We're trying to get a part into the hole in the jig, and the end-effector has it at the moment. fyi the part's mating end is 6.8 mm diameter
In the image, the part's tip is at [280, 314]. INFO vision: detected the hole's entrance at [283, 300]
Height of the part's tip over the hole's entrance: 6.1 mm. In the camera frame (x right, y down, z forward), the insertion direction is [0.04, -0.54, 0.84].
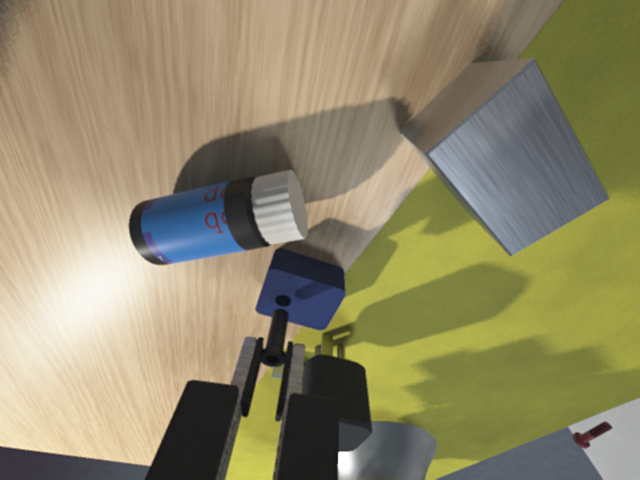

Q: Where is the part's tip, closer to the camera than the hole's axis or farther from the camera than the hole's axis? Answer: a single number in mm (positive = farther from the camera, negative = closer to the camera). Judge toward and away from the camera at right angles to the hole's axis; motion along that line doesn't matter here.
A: 1.6
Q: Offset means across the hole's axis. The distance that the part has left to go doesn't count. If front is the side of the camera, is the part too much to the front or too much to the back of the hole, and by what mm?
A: Too much to the back, 1.6 mm.
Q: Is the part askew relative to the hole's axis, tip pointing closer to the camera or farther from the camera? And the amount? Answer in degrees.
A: 0.3° farther
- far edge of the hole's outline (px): [282, 306]
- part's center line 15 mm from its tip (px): [275, 345]
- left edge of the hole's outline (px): [275, 299]
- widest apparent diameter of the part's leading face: 16 px
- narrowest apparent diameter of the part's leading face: 11 px
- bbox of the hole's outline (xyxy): [275, 294, 291, 306]
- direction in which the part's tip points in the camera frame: [0.02, -0.54, 0.84]
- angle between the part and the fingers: 6.7°
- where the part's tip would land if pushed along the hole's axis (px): [283, 303]
